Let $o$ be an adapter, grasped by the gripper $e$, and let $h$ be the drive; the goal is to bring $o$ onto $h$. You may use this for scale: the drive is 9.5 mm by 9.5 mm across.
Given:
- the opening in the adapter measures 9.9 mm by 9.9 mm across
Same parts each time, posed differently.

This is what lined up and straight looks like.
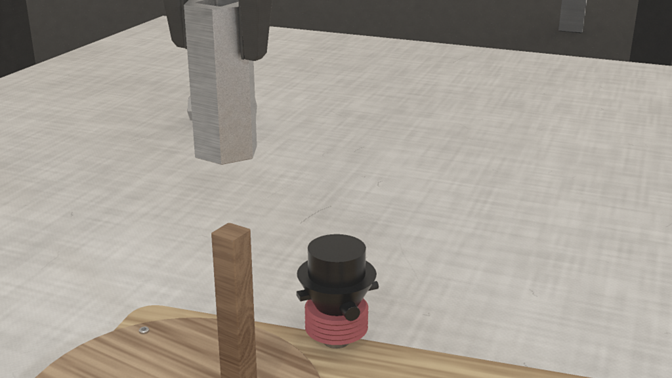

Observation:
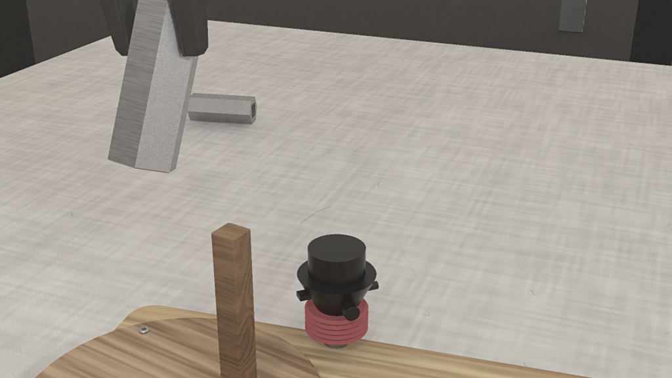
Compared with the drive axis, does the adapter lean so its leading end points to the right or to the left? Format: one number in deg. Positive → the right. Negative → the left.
-16
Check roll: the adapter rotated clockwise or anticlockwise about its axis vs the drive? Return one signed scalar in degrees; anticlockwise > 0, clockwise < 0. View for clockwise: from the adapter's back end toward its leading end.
1
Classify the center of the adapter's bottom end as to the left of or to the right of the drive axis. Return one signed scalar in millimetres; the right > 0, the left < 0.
-25.2
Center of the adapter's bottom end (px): [142, 165]
